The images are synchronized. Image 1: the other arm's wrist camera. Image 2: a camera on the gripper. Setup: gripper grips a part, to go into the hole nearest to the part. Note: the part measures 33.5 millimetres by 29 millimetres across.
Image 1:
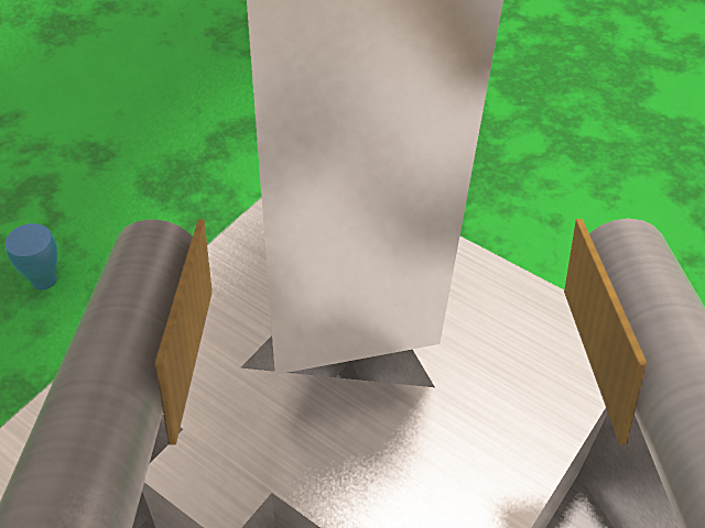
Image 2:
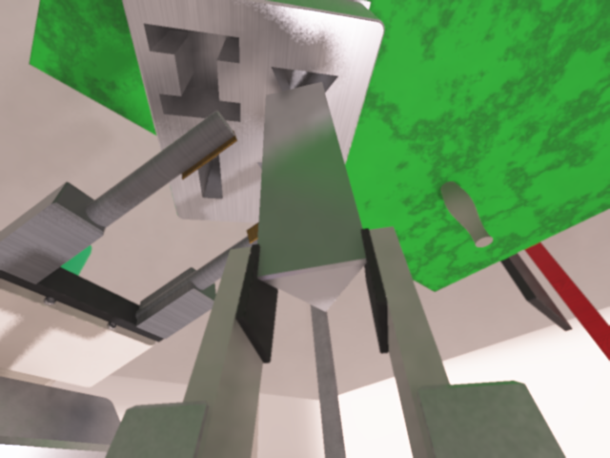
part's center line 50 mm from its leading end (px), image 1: [354, 139]
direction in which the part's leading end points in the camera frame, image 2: [-0.07, -0.74, 0.67]
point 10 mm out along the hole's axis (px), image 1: [343, 303]
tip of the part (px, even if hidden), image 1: [347, 323]
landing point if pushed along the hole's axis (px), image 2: [296, 97]
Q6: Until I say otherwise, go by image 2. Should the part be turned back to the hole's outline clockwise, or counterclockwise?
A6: clockwise
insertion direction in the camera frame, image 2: [-0.07, -0.74, 0.67]
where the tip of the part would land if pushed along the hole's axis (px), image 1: [346, 351]
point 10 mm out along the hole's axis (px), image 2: [303, 98]
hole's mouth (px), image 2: [302, 91]
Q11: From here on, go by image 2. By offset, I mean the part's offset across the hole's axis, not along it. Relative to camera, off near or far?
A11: Far
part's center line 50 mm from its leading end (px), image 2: [302, 149]
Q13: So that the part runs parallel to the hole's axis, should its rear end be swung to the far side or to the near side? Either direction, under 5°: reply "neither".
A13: neither
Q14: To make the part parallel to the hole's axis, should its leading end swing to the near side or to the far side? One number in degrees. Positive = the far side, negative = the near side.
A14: 0
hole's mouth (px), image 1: [343, 332]
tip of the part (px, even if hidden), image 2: [297, 104]
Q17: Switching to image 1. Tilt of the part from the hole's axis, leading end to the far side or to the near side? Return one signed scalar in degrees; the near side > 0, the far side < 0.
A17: 0
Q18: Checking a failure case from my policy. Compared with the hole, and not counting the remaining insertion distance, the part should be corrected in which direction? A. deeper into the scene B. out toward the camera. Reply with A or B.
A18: A
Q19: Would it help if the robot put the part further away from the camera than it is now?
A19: Yes
